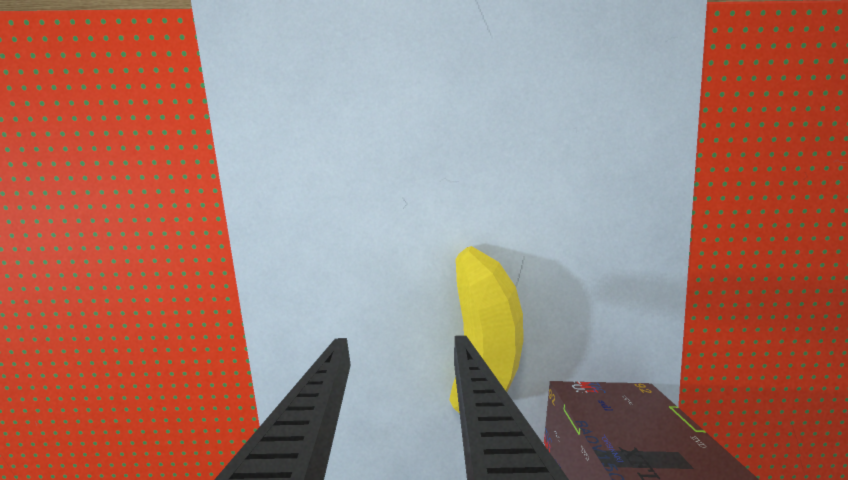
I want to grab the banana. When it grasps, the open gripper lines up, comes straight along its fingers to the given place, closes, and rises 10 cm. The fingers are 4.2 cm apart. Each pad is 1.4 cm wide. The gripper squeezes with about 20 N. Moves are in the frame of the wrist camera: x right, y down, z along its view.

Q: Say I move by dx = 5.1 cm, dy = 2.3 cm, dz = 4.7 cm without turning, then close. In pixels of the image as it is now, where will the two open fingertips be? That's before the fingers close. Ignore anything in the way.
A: (463, 365) and (541, 364)

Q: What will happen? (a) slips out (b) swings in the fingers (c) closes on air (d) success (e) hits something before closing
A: c
